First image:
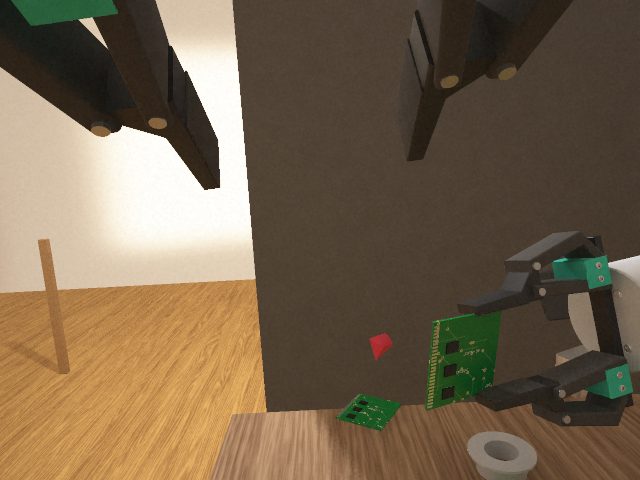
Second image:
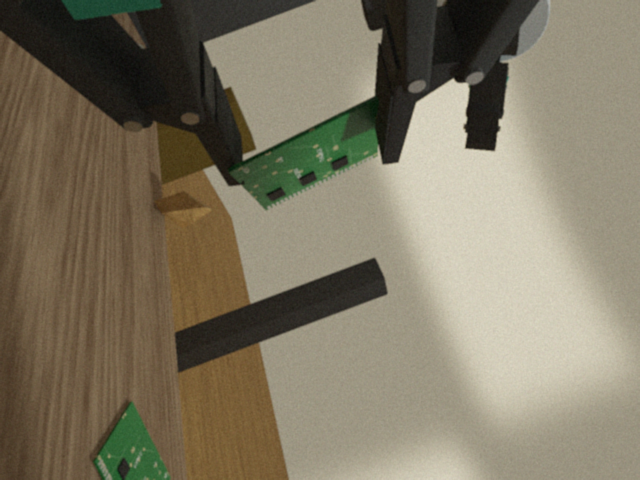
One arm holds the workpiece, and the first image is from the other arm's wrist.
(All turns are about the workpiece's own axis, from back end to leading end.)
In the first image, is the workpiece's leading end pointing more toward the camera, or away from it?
toward
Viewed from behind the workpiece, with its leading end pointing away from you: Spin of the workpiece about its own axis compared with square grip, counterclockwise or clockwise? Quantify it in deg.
counterclockwise, 17°
